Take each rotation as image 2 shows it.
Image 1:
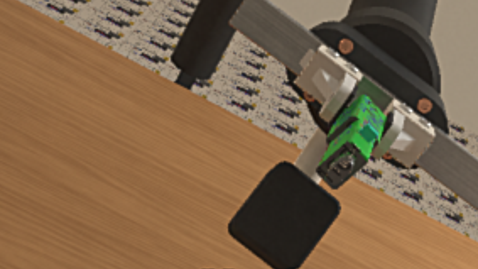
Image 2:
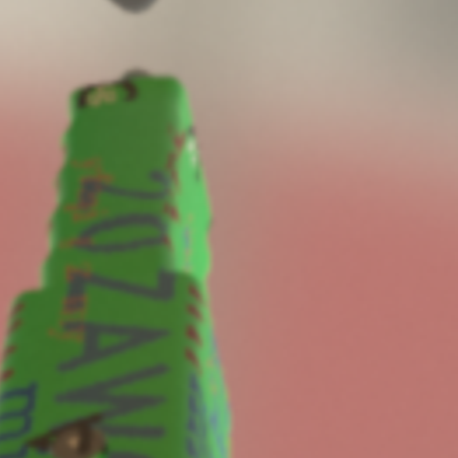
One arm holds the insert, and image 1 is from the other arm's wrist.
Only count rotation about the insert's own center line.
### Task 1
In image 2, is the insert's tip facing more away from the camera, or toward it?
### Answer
Away
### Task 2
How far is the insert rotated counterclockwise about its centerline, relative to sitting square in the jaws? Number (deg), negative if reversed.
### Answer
+11
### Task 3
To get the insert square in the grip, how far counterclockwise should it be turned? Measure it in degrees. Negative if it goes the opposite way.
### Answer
-11
